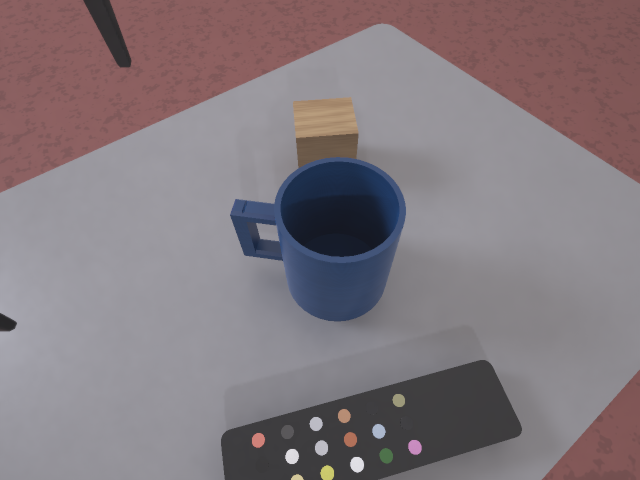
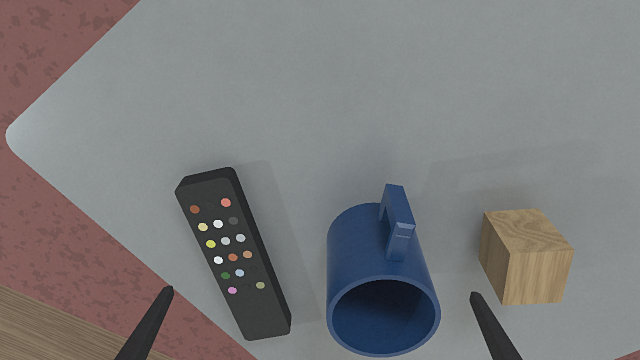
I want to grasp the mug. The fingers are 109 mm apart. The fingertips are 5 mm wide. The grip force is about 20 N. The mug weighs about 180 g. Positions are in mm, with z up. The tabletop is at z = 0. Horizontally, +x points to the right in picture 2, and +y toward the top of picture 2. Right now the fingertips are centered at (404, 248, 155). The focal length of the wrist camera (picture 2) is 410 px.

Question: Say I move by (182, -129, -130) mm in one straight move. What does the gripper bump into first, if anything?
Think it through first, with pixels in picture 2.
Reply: Path of the gripper's tip: (321, 293) to (553, 300)
Height above the table: 155 mm to 24 mm
After 177 mm, a finger hits the mug at (435, 313).
Answer: The mug

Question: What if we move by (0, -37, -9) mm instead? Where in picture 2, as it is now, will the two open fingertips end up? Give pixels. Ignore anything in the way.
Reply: (195, 339) and (448, 344)

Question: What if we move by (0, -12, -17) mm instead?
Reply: (192, 283) and (452, 288)

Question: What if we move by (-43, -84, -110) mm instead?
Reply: (183, 269) and (338, 272)

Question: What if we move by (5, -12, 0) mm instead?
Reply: (191, 314) and (477, 320)

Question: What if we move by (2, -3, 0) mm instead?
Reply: (181, 296) and (475, 302)
